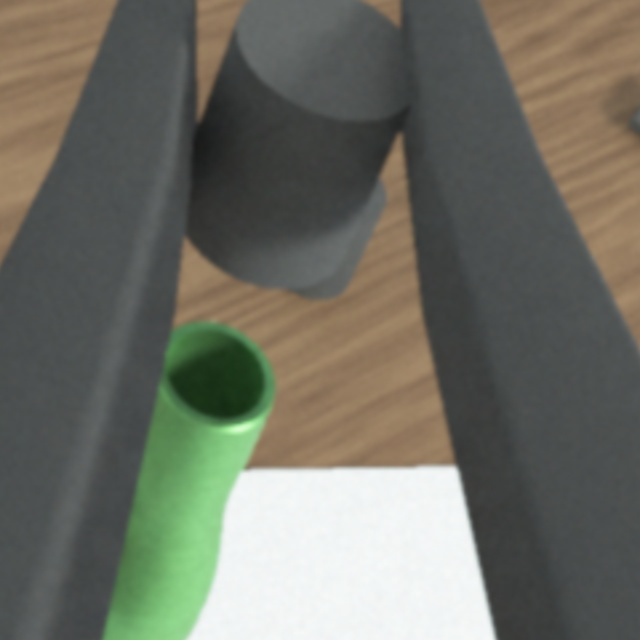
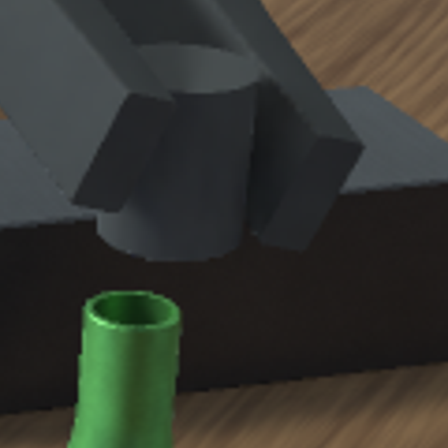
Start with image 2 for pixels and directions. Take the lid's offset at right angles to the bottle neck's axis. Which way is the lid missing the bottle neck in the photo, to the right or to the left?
It's missing it to the right.

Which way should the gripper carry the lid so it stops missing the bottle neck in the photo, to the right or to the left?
It should carry it to the left.

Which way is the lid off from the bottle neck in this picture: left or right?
right

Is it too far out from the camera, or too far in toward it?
Too far in toward the camera, 5.5 mm.

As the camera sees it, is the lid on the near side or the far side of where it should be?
the near side
